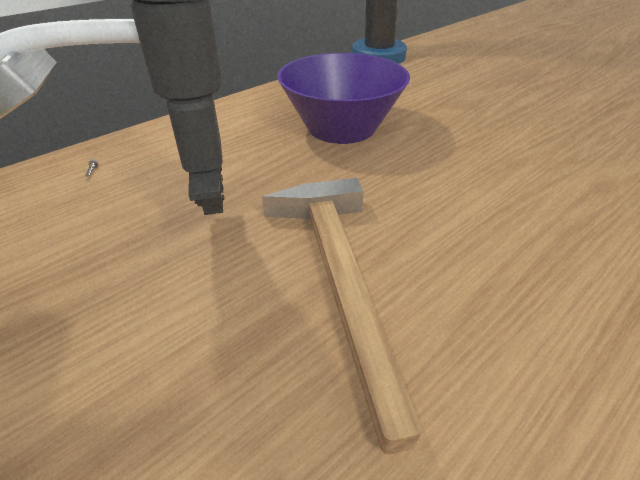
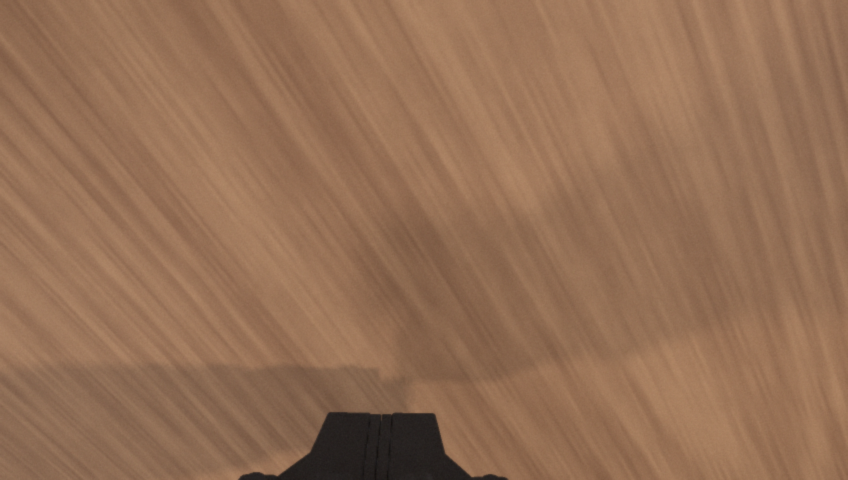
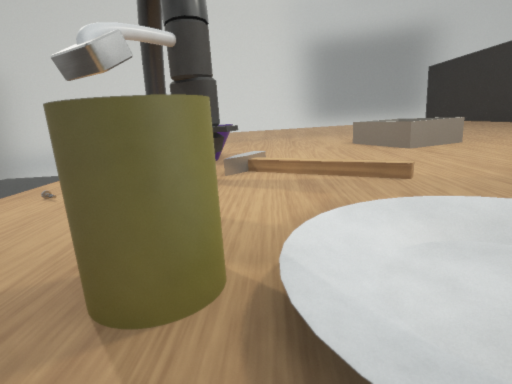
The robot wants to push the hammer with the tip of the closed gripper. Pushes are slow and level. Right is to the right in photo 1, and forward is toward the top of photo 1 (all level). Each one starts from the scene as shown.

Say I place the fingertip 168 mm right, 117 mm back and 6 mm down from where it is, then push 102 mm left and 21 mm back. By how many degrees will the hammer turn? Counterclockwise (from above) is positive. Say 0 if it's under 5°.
-29

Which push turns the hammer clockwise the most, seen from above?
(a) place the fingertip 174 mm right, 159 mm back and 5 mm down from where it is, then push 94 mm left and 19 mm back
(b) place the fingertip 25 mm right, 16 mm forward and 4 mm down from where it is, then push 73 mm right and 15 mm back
(a)

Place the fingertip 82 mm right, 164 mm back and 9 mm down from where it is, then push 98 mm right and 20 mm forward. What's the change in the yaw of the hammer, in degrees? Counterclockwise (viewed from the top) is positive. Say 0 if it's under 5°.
25

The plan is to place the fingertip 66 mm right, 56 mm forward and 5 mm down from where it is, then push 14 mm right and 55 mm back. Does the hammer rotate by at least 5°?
Yes.

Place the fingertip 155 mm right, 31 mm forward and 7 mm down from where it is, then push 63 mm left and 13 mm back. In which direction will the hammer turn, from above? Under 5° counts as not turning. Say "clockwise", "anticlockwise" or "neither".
anticlockwise
